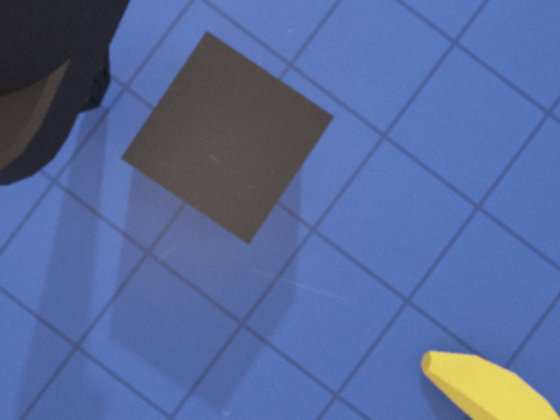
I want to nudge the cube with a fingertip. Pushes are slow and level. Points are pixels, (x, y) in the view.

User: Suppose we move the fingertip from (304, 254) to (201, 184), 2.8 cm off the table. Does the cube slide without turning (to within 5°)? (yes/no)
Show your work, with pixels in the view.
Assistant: In the view, it goes mostly left.
The center of mass is at (222, 143).
The push's line passes below the center of mass.
Pushing left, below the center of mass, turns it clockwise.
Answer: no
